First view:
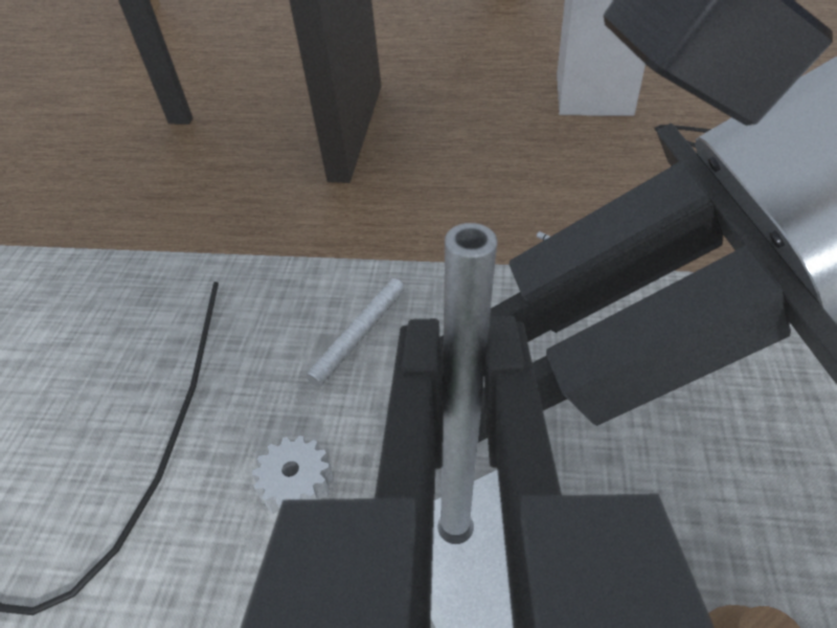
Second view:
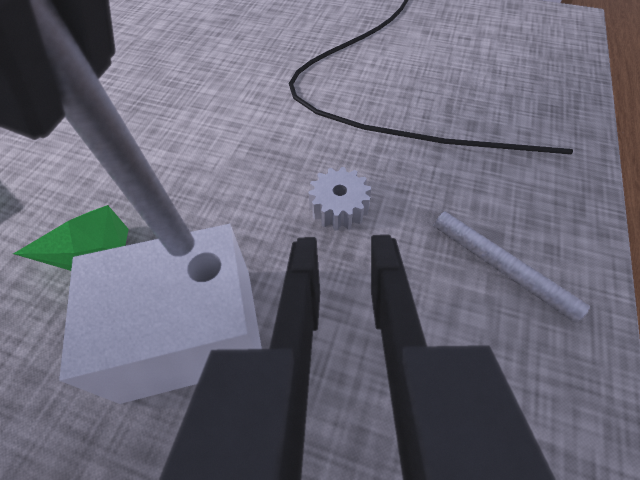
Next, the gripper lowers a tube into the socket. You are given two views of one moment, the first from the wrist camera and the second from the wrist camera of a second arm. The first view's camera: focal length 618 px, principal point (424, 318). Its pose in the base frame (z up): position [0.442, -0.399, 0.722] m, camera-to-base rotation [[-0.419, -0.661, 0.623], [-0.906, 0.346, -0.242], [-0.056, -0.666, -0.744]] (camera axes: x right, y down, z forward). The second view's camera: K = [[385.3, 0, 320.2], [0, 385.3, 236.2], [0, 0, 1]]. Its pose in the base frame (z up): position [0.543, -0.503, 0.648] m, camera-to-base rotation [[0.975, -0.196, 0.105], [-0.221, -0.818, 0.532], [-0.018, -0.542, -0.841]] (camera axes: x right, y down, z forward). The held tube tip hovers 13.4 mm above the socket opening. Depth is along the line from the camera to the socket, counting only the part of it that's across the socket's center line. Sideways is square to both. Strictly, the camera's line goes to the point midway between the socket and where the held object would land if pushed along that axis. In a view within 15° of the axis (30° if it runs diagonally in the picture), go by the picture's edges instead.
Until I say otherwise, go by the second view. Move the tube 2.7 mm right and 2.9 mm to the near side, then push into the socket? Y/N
No. Tilt the tube's back end 2.2 degrees to the far side, pivoting on its bottom. Then make that move, and push it straight in.
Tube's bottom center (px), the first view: (455, 520)
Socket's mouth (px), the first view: (455, 526)
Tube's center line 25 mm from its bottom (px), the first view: (457, 479)
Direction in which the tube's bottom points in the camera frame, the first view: [0.01, 0.68, 0.74]
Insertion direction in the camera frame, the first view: [0.06, 0.67, 0.74]
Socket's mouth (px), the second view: (204, 266)
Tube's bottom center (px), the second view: (180, 244)
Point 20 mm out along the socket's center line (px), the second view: (186, 235)
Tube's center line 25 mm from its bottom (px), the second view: (148, 197)
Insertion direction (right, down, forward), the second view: [0.02, 0.54, 0.84]
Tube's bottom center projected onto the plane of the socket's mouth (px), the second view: (193, 264)
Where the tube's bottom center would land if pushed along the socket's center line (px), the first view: (456, 538)
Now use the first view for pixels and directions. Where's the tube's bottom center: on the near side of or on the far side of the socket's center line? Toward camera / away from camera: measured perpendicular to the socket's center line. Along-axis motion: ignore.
Near side
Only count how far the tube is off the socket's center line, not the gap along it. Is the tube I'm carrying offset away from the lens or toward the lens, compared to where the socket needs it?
It's offset toward the lens.
